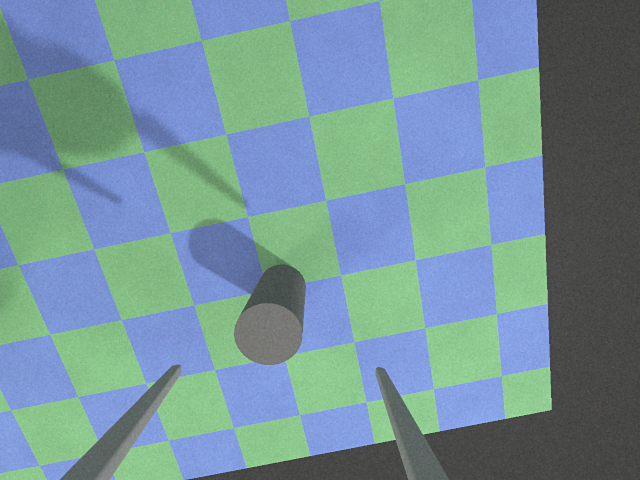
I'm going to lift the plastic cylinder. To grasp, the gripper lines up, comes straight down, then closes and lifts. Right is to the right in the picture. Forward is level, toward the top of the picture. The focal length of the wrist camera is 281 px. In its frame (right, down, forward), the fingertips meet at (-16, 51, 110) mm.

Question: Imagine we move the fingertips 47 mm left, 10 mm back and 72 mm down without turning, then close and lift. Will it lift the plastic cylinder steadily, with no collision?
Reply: No.

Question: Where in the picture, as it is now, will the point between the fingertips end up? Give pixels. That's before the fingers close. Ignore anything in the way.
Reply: (220, 310)
